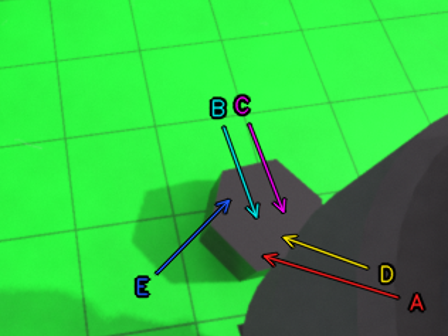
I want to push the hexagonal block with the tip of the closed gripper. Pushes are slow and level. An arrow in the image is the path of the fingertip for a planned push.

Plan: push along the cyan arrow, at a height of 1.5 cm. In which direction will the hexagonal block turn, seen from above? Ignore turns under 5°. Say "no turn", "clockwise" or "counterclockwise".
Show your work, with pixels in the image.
The push goes from (223, 127) to (256, 216).
In the image, it goes mostly down.
The center of mass is at (257, 221).
The push's line passes through the center of mass.
Pushing down, through the center of mass, slides it with almost no turn.
Answer: no turn
